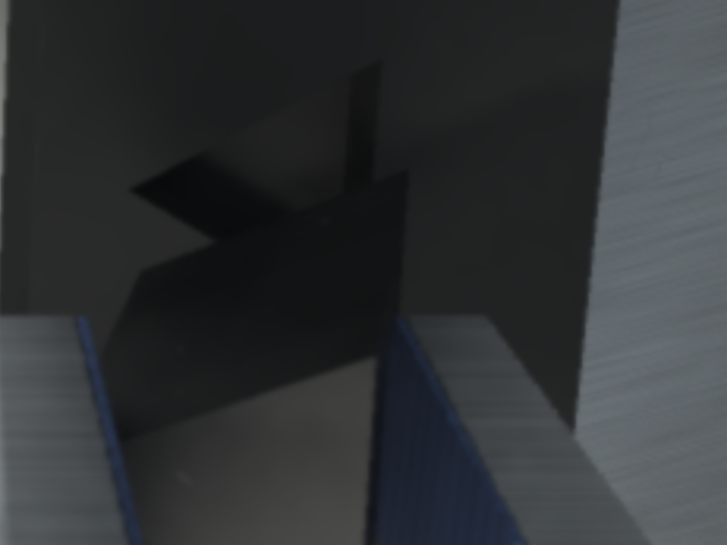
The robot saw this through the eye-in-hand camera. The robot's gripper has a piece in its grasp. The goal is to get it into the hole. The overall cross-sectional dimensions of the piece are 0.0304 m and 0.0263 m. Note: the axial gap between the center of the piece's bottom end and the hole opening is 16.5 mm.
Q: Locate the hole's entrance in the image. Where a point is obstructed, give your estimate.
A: (290, 193)

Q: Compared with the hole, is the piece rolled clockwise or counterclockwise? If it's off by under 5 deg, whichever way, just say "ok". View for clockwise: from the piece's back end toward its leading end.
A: ok

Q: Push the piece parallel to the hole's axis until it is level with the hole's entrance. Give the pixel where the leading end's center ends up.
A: (271, 235)

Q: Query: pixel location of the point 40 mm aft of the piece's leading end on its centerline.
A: (255, 502)

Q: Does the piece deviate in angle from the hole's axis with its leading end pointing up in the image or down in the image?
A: Up

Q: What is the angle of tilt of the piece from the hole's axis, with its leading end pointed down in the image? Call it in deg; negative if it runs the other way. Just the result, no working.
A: -3

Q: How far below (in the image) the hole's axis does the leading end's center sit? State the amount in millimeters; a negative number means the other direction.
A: 5.0

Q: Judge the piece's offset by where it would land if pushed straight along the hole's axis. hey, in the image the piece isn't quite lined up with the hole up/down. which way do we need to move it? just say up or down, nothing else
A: up

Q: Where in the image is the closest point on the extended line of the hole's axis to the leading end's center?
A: (331, 249)

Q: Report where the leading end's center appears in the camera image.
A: (310, 295)

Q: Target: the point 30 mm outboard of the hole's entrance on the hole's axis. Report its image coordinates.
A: (370, 303)

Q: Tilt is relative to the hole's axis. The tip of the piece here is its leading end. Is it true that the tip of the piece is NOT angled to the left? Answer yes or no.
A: yes

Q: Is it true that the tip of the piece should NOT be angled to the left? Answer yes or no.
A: no

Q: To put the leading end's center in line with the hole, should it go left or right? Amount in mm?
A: Right, 1.8 mm

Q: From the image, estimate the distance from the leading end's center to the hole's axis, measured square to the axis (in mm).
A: 5.3 mm
